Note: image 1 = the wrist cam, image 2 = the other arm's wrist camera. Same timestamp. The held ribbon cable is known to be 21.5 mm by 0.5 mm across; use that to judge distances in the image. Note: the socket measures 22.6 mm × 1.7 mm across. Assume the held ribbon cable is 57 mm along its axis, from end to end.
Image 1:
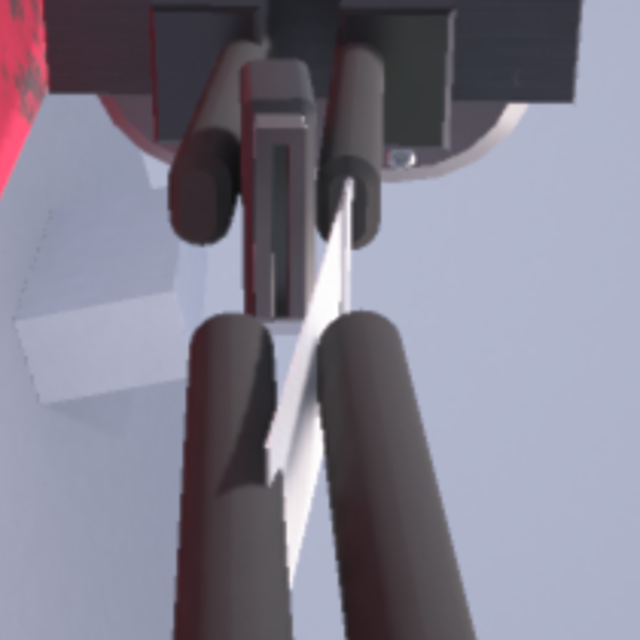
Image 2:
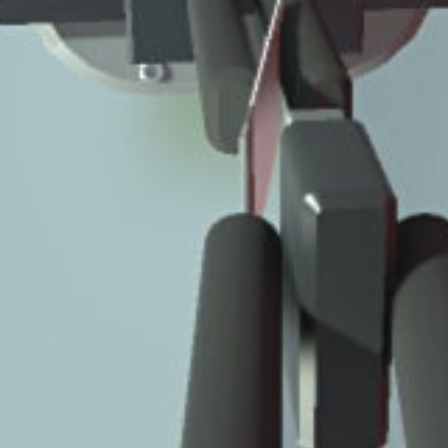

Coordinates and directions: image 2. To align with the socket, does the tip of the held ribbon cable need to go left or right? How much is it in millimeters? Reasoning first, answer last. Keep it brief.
Tip at [243, 223], socket at [314, 220]
Gap along the axis ≈ 4.1 mm
Pushed straight in, it lands at [246, 240]
Its miss has a component of 70.2 px left
Scale that way ≈ 8.83 px/mm
Offset = 70.2 / 8.83 = 8.0 mm
Answer: 8.0 mm right
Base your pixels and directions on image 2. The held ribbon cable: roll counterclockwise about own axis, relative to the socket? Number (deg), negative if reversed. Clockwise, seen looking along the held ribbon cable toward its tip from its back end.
0
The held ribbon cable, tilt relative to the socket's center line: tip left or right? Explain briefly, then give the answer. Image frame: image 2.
Tip at [243, 223]
30 mm back along its center line: [266, 121]
If it were straight, that would be at [224, 122]
The difference has a component of 40.7 px right
At about 7.22 px/mm, that's 40.7 / 7.22 = 5.6 mm
Its back end leans asin(5.6 / 30) = 11° that way, so its tip points left
Answer: left
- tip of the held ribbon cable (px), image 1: [347, 264]
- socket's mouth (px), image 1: [280, 234]
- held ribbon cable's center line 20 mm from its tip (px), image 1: [326, 344]
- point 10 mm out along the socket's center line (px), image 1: [283, 270]
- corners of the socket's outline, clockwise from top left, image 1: [272, 145], [287, 145], [287, 319], [273, 319]
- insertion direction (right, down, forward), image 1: [-0.01, -0.37, 0.93]
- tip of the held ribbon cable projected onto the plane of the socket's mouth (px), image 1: [344, 249]
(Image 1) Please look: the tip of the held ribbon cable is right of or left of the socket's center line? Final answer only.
right
